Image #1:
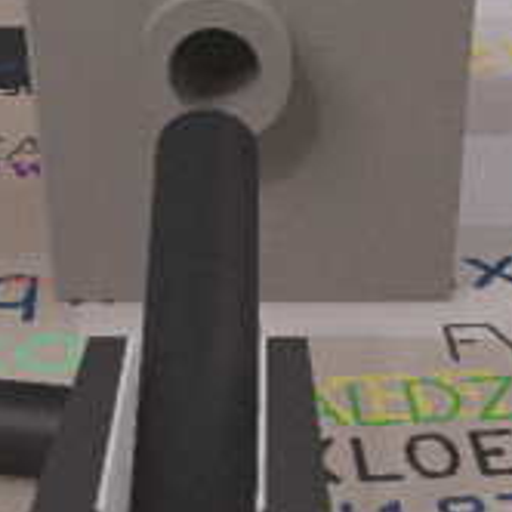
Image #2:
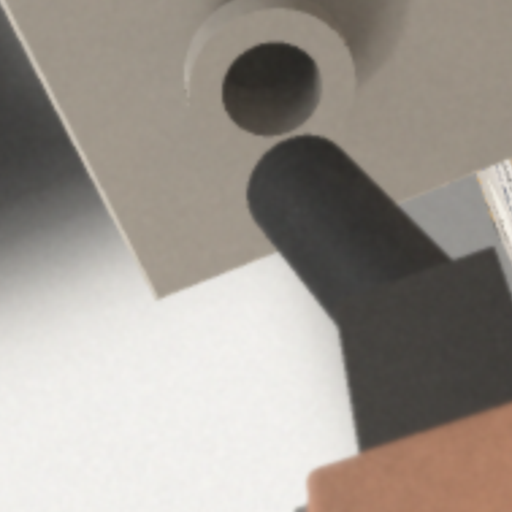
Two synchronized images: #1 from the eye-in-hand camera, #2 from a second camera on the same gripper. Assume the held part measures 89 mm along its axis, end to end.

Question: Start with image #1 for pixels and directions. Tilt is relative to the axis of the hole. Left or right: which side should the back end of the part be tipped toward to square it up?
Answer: Left
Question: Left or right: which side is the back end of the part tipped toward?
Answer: Right
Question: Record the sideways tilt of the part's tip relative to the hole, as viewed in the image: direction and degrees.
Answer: Left, 2°
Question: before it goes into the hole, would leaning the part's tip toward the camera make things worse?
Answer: yes
